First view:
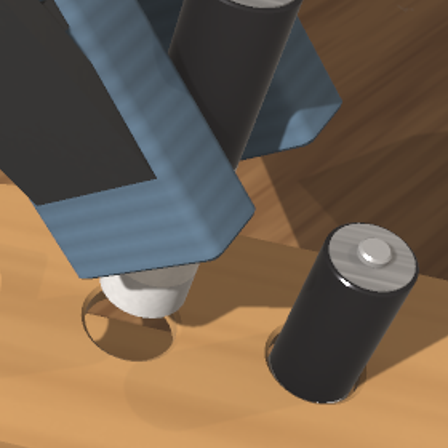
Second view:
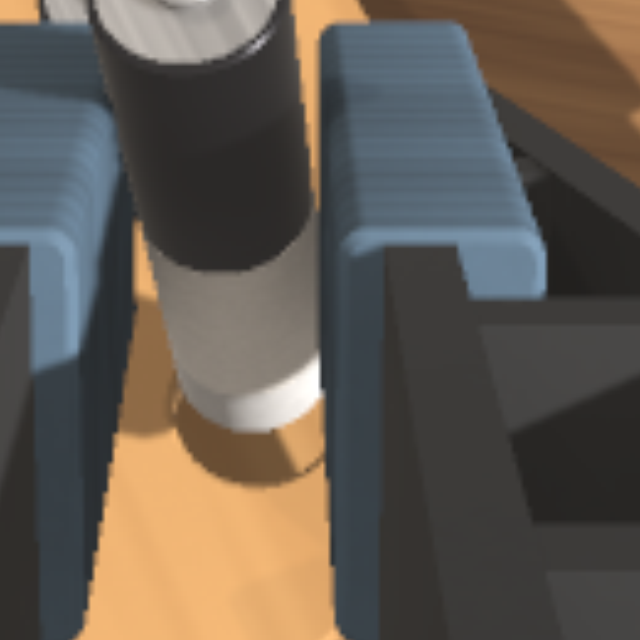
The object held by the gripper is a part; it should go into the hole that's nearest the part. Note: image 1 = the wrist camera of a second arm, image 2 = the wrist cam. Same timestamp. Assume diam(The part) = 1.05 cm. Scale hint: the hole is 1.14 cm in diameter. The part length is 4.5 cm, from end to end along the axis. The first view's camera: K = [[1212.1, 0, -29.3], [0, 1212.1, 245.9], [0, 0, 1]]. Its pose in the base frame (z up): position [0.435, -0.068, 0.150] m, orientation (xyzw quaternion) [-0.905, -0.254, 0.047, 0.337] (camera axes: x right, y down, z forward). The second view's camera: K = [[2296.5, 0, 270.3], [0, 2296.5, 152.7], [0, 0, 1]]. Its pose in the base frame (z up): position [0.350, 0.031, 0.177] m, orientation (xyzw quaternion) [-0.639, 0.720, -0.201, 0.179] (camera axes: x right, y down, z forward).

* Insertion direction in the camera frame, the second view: [0.00, 0.52, 0.86]
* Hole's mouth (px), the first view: [131, 319]

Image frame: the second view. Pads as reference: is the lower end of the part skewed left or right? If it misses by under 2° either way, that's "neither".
Right
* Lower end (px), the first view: [142, 286]

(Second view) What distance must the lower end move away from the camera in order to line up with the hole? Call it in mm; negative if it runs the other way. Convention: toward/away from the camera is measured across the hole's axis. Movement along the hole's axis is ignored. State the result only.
0.0
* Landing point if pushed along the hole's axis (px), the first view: [131, 319]
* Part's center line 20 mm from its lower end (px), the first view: [185, 163]
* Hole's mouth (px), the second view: [255, 405]
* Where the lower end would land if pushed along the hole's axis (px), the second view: [255, 405]

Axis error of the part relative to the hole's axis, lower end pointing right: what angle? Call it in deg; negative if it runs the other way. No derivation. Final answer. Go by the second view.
4

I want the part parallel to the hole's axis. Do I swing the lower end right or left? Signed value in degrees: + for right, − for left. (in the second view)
-4
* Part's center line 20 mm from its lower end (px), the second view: [228, 216]
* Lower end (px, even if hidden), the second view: [254, 362]

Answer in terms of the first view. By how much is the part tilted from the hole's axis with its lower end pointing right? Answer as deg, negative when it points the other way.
-1

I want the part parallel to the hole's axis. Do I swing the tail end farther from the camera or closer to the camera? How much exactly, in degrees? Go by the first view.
4° closer

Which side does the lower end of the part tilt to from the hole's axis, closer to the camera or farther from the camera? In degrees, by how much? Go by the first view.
4° closer
